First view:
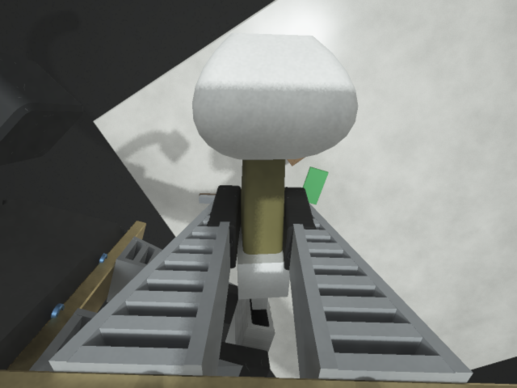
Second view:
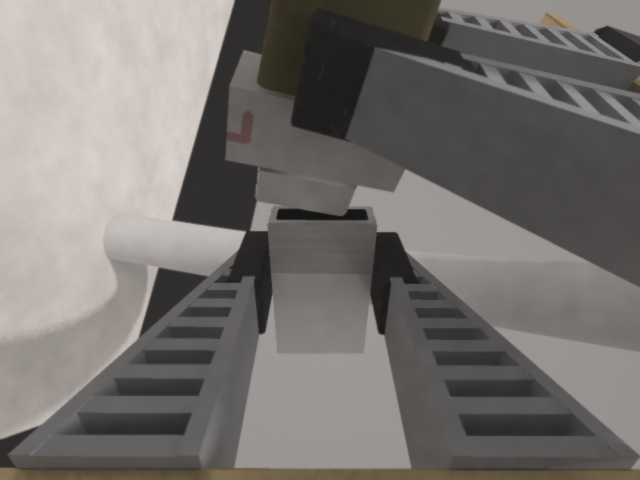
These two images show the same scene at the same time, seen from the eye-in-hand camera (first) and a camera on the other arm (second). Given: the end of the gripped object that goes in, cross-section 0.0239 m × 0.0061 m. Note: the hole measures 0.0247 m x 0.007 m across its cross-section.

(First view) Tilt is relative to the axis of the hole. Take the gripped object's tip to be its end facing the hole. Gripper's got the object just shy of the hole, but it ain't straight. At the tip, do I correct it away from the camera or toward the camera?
Toward
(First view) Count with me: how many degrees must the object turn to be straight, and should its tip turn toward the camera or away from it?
17.1 degrees, toward the camera.
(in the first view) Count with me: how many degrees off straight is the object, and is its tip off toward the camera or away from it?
17.1 degrees, away from the camera.
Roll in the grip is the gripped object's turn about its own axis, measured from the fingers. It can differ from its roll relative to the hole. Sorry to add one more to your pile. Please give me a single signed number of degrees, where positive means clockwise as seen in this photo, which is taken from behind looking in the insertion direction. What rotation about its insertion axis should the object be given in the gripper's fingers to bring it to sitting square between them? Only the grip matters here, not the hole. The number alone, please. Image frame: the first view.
5.8
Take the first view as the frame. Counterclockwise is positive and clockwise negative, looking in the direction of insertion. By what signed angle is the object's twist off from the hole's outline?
+1.9°
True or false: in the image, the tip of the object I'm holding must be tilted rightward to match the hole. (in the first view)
False
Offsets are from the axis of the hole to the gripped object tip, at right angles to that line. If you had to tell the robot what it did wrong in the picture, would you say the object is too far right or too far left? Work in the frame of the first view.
I'd say it's too far left.
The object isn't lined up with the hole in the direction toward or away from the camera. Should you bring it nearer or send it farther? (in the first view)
Nearer
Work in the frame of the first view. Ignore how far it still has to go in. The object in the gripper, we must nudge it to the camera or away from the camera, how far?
To the camera, 5.2 mm.
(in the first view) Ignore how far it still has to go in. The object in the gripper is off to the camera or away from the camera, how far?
Away from the camera, 5.2 mm.
